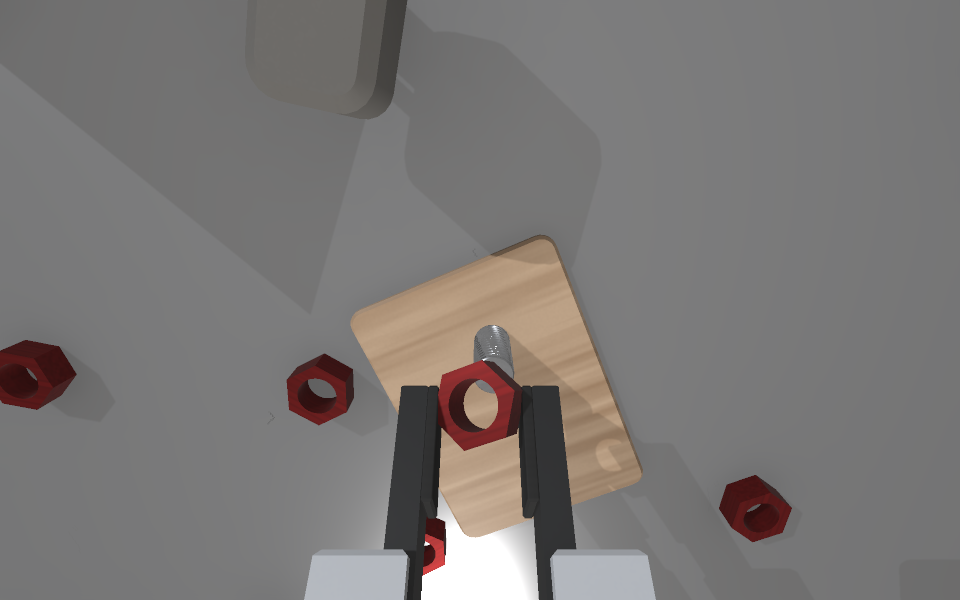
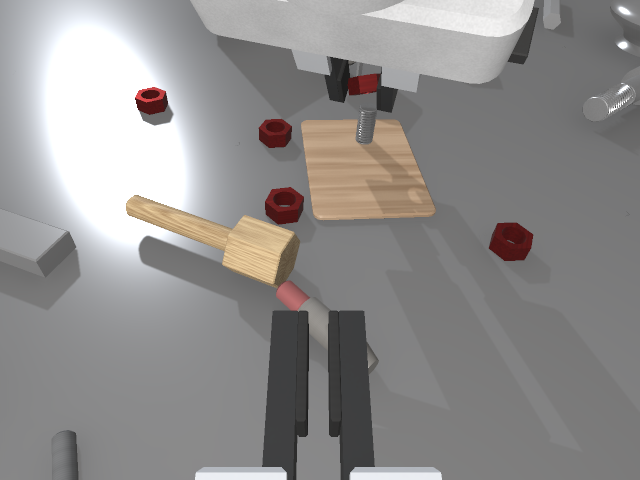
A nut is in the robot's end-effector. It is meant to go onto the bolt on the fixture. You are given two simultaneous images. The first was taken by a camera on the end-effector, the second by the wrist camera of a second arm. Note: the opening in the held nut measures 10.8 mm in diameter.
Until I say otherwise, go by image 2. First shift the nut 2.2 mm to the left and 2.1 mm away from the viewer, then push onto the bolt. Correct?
Not yet. That move goes the wrong way. Swing the nut's back end 15° to the right and 30° toward the viewer, pivoting on its leading end. Move the nut 2.2 mm to the right and 2.1 mm away from the viewer. Then slide it straight on.
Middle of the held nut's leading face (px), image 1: [486, 403]
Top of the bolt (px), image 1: [493, 375]
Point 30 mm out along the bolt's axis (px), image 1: [498, 453]
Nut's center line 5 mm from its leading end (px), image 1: [478, 404]
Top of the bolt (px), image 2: [368, 106]
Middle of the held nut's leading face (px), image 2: [366, 93]
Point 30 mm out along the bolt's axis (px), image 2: [376, 52]
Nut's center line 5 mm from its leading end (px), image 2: [365, 83]
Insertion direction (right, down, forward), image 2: [-0.05, 0.70, 0.71]
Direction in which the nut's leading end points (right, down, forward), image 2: [0.14, 0.96, 0.23]
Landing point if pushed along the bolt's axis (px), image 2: [364, 108]
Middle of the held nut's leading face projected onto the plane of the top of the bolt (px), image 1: [485, 384]
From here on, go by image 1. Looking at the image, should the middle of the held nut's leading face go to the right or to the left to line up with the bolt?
Right
